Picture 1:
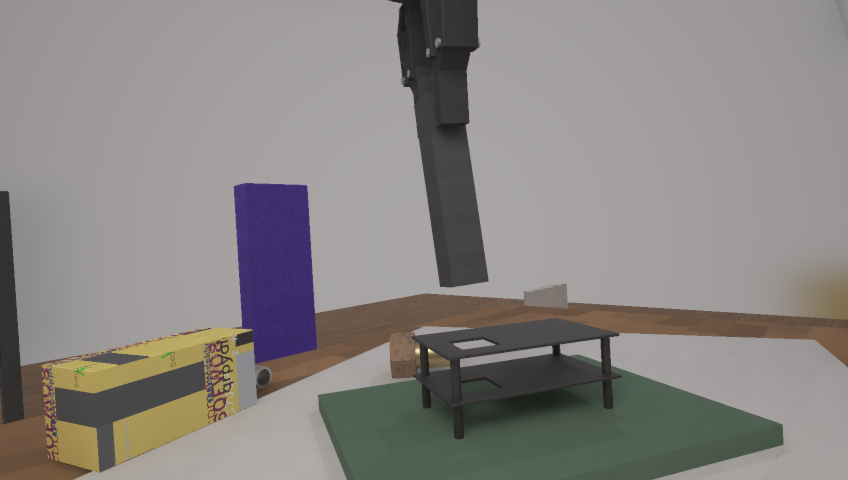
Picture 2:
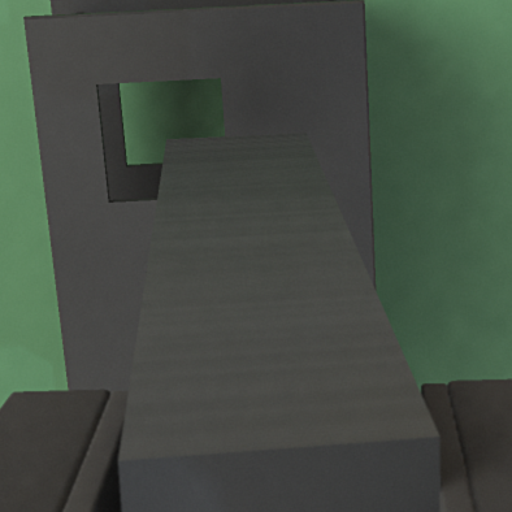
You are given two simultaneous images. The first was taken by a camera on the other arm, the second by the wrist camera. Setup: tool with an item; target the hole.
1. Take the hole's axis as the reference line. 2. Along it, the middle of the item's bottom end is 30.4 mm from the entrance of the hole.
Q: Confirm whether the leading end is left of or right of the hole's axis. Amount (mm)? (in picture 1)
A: left, 3.5 mm
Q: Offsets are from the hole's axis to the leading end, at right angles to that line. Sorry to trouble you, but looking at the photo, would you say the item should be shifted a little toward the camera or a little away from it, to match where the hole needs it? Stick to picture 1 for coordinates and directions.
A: toward
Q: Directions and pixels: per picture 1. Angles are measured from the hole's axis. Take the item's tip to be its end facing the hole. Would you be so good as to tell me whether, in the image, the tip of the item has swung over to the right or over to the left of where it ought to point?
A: It has swung 5.2° over to the right.
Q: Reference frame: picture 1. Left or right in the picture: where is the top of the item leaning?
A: Left
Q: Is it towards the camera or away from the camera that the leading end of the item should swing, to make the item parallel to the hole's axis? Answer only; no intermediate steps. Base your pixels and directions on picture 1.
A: away
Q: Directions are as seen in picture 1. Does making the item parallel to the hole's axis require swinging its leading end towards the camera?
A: no
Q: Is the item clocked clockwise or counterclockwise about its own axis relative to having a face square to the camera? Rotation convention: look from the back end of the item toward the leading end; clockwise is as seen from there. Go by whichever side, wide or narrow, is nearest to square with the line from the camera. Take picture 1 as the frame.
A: counterclockwise
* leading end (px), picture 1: (463, 284)
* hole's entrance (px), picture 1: (473, 342)
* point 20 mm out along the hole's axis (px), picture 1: (471, 306)
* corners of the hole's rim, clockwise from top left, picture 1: (447, 341), (483, 336), (501, 344), (462, 349)
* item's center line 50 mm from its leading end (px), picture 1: (451, 198)
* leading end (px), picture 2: (239, 203)
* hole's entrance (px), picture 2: (163, 141)
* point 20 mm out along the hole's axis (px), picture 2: (150, 173)
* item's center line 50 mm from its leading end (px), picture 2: (252, 309)
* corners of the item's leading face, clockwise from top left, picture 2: (166, 139), (306, 132), (310, 265), (174, 273)
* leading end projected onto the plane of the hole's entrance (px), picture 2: (247, 151)
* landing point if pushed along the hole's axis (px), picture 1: (466, 337)
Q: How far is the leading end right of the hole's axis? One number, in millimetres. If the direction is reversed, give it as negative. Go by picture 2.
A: 15.0
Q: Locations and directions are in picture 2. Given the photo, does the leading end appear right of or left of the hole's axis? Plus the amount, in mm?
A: right, 15.0 mm
